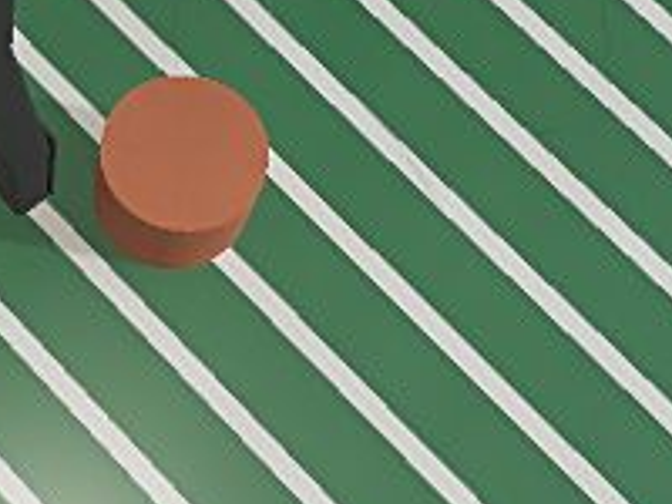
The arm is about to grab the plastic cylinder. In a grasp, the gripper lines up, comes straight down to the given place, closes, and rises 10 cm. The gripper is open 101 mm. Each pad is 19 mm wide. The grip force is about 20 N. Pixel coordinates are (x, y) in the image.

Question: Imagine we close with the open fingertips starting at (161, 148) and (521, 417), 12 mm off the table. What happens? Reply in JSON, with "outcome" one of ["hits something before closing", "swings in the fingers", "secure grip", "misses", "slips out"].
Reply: {"outcome": "hits something before closing"}
